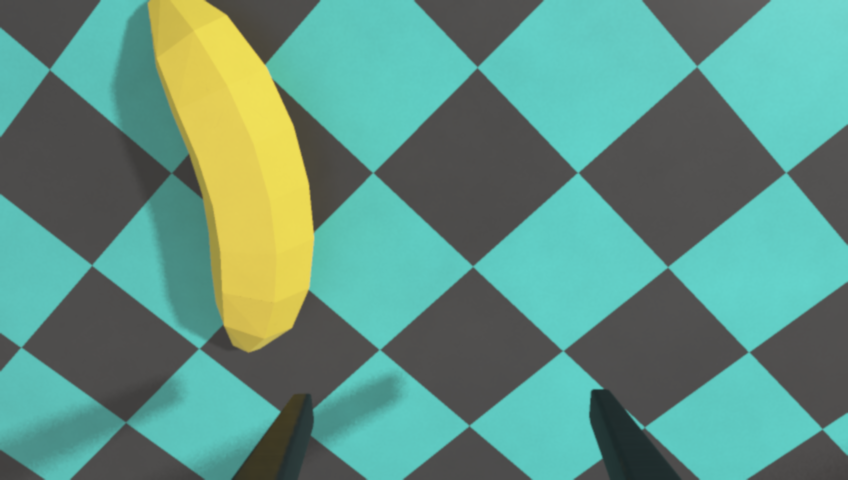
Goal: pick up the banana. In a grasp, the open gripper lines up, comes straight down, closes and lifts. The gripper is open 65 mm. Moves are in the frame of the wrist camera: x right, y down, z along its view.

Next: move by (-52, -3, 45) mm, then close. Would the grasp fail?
Yes.

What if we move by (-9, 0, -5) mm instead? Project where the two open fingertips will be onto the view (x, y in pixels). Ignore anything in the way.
(270, 414) and (557, 410)

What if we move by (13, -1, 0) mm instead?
(365, 404) and (643, 400)

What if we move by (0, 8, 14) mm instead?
(323, 423) and (576, 419)

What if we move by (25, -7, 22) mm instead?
(419, 361) and (662, 357)

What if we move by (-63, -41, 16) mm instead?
(84, 236) and (330, 230)
